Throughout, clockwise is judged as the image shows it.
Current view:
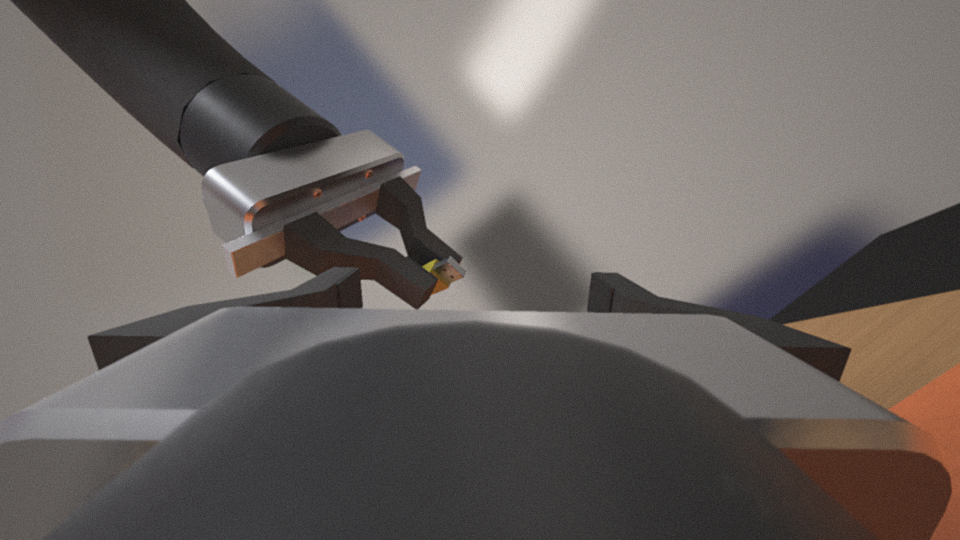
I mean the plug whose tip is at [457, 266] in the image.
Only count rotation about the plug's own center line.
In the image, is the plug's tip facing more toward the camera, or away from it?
toward
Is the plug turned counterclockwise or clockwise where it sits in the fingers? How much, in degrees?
counterclockwise, 17°
